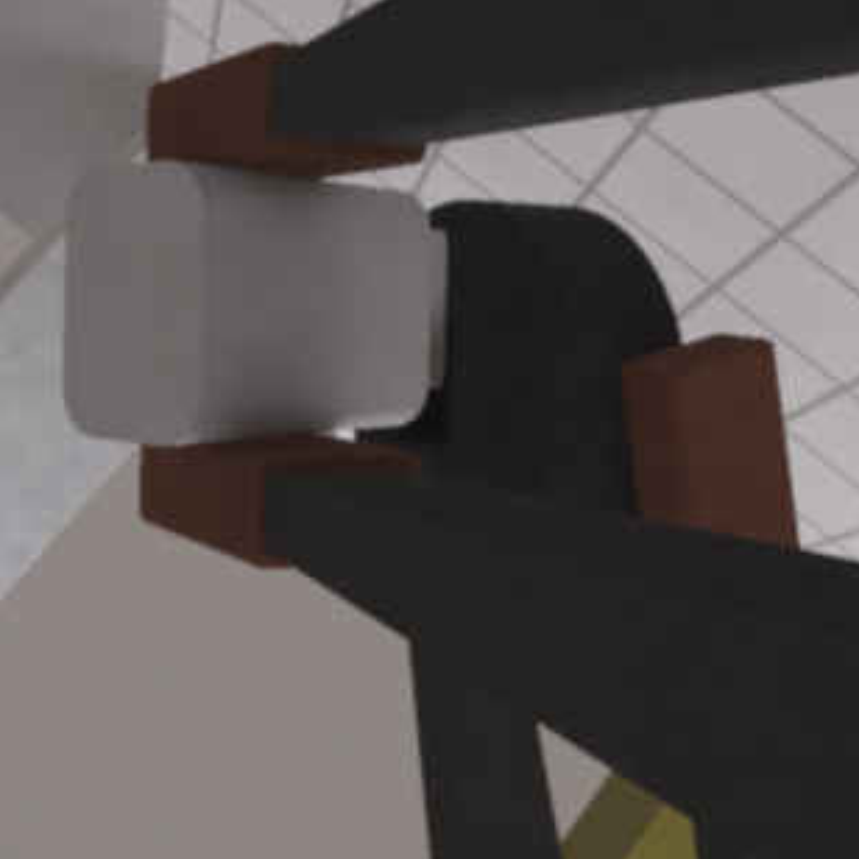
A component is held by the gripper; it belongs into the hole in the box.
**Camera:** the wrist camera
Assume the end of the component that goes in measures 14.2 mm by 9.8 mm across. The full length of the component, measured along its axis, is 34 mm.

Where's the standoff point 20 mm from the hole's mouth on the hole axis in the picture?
(268, 379)

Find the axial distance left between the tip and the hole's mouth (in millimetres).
19.1 mm

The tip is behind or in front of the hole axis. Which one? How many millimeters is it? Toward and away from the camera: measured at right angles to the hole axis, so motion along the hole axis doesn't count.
In front, 25.0 mm

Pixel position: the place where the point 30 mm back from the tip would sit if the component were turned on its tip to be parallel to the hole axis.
(107, 299)

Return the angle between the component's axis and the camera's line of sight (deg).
38 deg

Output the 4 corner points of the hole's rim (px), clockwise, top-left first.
(401, 310), (455, 317), (447, 453), (394, 439)

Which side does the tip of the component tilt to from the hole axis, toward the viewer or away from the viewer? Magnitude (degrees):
Away, 18 deg

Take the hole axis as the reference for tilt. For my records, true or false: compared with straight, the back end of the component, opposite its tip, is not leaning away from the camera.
True

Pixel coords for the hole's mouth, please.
(423, 379)

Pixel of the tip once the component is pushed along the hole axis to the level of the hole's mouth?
(566, 312)

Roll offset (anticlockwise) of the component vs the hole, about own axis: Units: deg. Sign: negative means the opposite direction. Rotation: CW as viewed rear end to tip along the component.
4

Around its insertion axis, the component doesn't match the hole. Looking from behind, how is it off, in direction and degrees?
Counter-clockwise by 4°

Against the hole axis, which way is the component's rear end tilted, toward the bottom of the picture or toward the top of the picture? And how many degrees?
Down, 1 deg

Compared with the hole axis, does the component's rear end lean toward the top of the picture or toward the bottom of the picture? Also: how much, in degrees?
Down, 1 deg

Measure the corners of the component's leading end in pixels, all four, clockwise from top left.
(367, 236), (446, 234), (443, 382), (365, 377)

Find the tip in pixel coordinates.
(404, 307)
